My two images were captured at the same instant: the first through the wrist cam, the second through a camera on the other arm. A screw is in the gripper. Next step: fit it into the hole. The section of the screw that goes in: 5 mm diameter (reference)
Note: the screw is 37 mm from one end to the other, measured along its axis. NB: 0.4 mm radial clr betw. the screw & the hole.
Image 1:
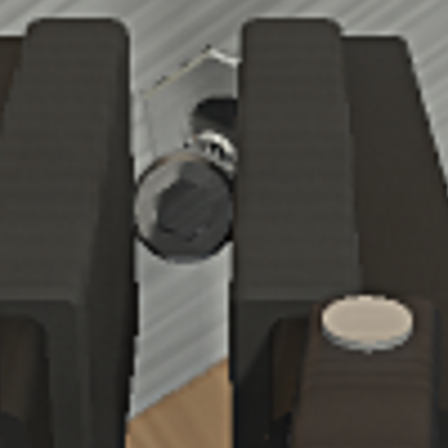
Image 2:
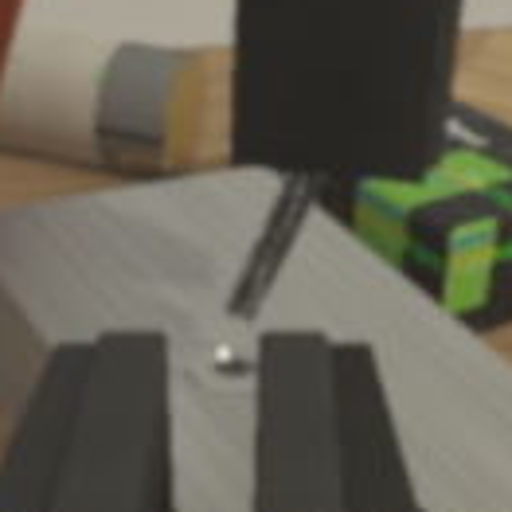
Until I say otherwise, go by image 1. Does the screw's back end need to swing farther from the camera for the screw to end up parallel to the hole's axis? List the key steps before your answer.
Tip at (207, 160)
30 mm back along its center line: (189, 199)
If it were straight, that would be at (195, 340)
The difference has a component of 127.4 px closer to the camera
At about 12.01 px/mm, that's 127.4 / 12.01 = 10.6 mm
Its back end leans asin(10.6 / 30) = 21° that way, so its tip points farther from the camera
So: Yes
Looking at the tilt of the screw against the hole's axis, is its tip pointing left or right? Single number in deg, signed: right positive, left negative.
2
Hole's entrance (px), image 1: (220, 128)
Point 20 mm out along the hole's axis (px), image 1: (215, 234)
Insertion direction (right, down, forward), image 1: [0.00, -0.47, 0.88]
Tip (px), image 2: (238, 314)
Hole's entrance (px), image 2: (233, 362)
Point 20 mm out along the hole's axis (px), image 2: (238, 230)
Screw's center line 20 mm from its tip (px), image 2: (299, 190)
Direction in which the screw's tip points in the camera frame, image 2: [-0.40, 0.72, 0.56]
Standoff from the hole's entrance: 7.2 mm
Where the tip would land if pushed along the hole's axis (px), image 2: (236, 359)
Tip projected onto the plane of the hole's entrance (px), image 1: (210, 125)
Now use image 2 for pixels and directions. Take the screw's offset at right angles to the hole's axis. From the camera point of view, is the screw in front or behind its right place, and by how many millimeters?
Behind, 0.9 mm
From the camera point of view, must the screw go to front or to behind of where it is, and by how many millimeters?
To front, 0.9 mm
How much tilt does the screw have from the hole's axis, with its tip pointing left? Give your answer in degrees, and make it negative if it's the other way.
21
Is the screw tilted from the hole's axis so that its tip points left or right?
Left
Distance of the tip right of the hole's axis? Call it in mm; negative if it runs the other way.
0.4
